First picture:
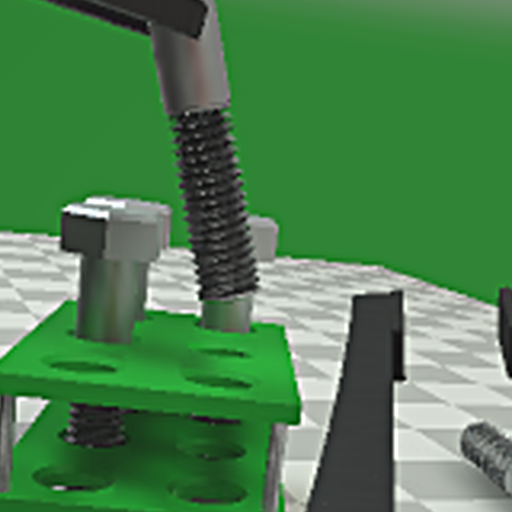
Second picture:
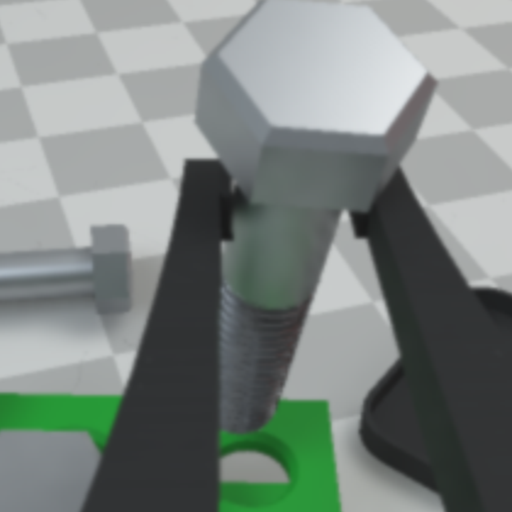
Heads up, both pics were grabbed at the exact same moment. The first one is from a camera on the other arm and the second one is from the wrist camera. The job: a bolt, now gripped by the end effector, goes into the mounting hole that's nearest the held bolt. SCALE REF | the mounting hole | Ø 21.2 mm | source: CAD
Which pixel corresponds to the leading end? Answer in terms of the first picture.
(230, 295)

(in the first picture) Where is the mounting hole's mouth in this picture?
(219, 378)

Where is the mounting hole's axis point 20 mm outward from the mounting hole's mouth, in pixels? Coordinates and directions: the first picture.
(227, 313)

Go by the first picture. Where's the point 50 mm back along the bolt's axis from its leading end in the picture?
(201, 127)

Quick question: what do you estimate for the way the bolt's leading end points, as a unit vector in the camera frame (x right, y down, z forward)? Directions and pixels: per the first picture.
[0.13, 0.94, 0.31]

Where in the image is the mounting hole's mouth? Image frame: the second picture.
(249, 467)

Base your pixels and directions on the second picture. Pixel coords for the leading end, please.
(237, 398)

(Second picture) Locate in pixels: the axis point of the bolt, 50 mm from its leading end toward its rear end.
(266, 282)

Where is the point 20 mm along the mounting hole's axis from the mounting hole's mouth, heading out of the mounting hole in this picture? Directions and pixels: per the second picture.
(253, 414)

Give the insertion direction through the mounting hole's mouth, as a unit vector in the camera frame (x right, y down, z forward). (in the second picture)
[-0.01, 0.79, 0.62]

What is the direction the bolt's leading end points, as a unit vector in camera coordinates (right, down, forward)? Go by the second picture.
[-0.08, 0.59, 0.81]

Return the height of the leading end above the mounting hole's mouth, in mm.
25.0 mm

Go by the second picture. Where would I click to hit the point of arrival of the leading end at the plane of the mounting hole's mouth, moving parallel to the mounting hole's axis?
(233, 466)

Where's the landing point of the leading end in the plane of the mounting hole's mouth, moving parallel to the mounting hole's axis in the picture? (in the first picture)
(221, 375)

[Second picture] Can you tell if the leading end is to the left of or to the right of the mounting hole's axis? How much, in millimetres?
left, 4.2 mm

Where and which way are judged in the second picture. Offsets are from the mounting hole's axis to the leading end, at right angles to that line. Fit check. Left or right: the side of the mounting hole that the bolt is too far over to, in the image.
Left

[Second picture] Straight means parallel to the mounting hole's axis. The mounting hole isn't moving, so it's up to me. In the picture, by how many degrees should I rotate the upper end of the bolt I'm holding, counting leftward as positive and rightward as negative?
5°

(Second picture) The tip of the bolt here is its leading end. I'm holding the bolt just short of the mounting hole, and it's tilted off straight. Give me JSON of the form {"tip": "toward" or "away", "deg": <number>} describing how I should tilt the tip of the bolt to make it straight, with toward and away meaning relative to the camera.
{"tip": "toward", "deg": 15}

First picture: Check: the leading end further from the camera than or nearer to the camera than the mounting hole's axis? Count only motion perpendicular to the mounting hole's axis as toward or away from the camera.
further
